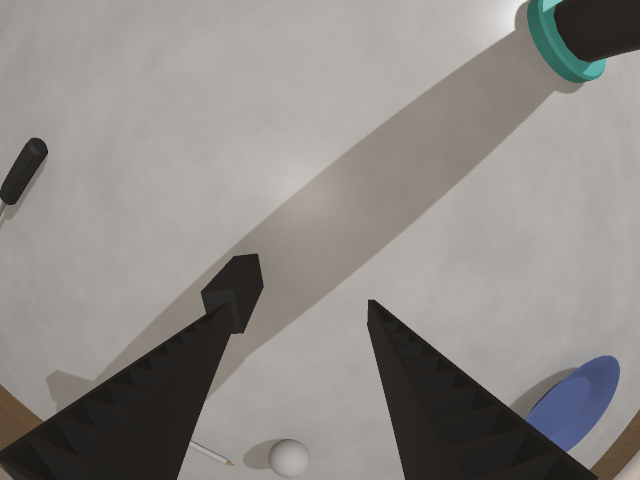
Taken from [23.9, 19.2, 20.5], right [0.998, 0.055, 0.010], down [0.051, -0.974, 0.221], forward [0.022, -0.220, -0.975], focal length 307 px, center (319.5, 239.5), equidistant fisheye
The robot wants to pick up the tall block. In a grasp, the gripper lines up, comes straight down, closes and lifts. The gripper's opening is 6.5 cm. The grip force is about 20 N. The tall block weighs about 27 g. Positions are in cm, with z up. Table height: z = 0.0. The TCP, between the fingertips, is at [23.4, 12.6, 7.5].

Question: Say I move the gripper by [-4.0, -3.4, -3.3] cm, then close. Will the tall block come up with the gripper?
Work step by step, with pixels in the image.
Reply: Open fingertips: [188, 332] and [287, 335]
Their height above the table: 4.2 cm
Way in: clear.
Between the pads: nothing. They close 0.8 cm to the side of it.
Answer: No

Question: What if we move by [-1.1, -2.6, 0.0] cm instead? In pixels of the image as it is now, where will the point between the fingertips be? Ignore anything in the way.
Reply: [276, 357]
